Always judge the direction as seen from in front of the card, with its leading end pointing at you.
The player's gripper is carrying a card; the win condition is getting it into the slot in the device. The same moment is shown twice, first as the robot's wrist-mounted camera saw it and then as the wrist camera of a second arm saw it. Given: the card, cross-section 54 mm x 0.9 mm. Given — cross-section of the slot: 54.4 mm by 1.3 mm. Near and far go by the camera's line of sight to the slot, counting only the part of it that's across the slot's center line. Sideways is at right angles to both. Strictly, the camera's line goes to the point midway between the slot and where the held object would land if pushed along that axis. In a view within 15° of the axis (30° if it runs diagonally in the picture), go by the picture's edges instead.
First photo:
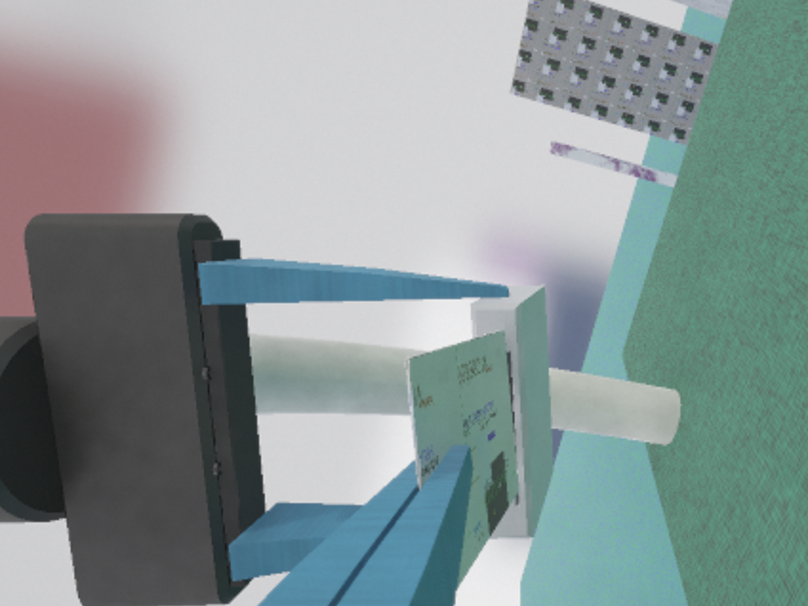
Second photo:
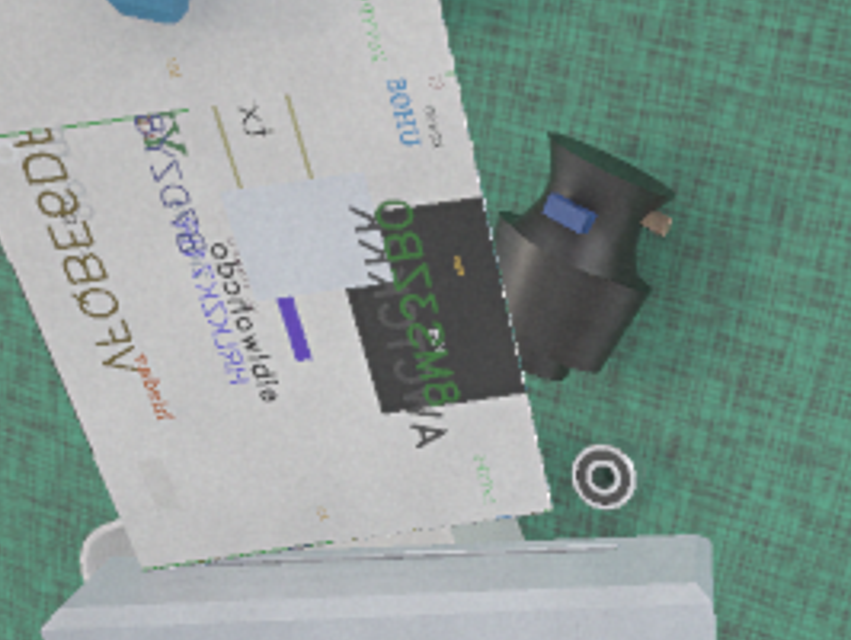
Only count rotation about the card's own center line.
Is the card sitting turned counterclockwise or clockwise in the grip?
clockwise
